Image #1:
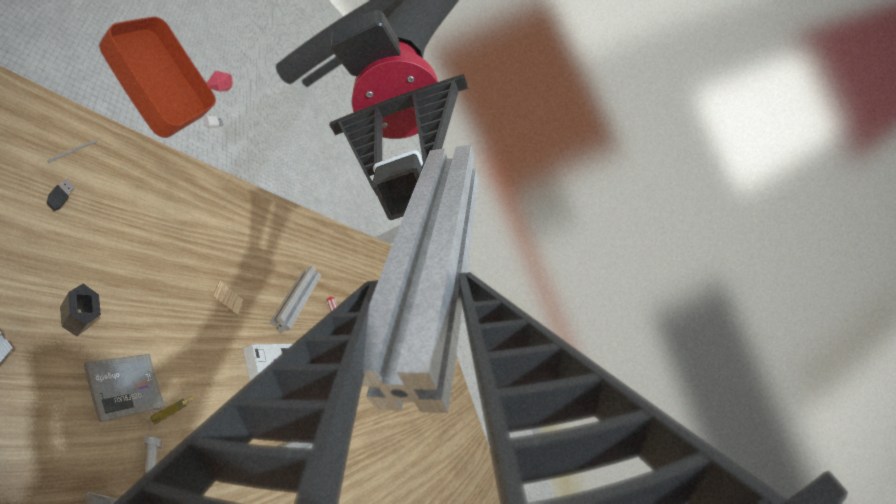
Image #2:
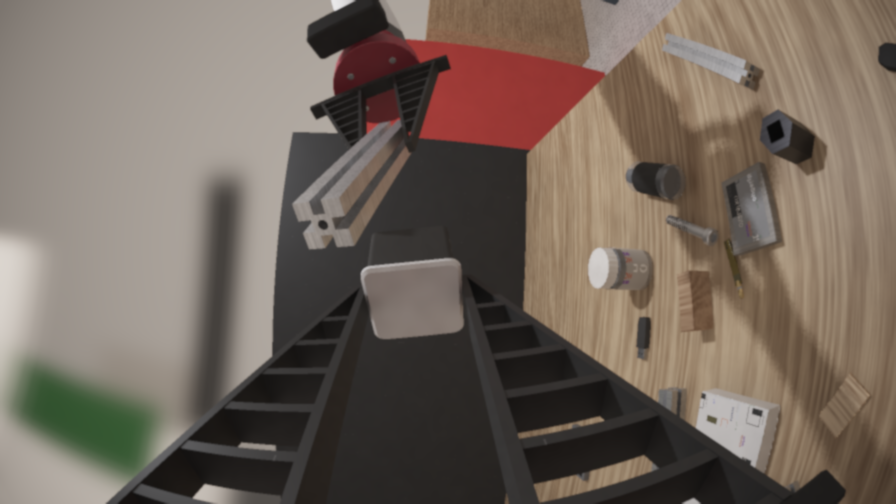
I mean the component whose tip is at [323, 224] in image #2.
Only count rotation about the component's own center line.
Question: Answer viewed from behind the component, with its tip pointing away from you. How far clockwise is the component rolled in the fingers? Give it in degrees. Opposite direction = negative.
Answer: -9.0
